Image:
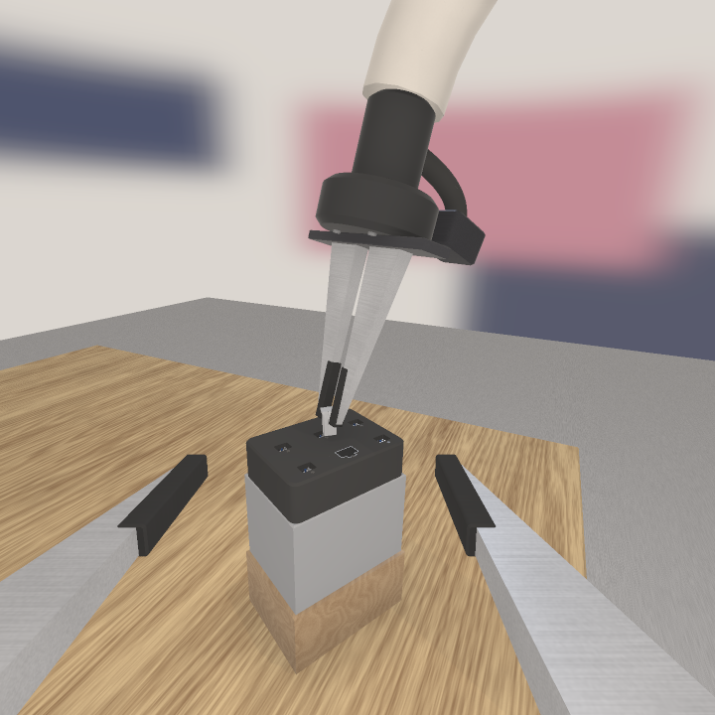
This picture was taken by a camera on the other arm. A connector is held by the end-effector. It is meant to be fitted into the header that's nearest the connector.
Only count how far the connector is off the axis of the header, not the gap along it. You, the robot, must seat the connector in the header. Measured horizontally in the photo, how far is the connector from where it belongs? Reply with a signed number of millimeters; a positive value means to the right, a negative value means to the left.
+5.4 mm
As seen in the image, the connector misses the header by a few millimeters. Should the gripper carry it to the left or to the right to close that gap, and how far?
To the left, 5.4 mm
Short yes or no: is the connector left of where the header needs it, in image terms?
No
